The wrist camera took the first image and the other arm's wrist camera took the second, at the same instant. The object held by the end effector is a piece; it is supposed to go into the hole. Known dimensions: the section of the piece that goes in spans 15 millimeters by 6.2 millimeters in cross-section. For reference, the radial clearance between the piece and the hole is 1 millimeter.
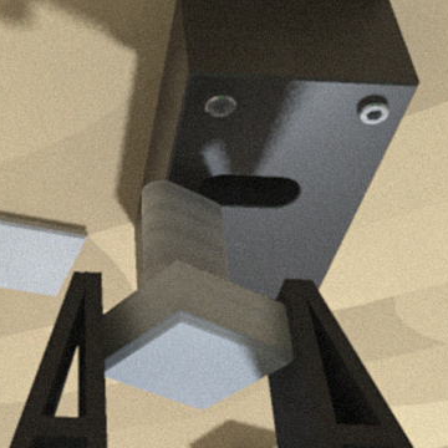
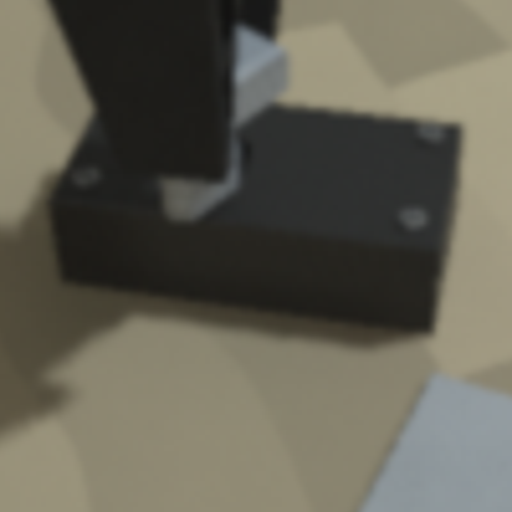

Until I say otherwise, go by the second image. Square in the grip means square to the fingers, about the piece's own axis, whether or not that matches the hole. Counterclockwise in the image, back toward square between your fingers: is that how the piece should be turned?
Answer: Yes
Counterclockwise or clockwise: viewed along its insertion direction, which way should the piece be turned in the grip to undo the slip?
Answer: It should be turned counterclockwise in the grip.
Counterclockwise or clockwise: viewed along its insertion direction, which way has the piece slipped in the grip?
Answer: It has slipped clockwise in the grip.
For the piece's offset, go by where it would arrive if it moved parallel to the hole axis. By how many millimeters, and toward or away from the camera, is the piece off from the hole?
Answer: 11 mm toward the camera.
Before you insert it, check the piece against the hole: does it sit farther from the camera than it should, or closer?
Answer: Closer
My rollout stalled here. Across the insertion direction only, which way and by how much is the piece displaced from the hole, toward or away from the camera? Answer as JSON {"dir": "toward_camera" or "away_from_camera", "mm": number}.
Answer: {"dir": "toward_camera", "mm": 11}
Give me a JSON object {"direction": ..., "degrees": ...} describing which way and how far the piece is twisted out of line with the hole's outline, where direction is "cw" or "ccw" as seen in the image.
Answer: {"direction": "cw", "degrees": 30}
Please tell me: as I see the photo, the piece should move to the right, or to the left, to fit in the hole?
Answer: To the right
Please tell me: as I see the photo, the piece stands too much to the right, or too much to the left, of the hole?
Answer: Too much to the left
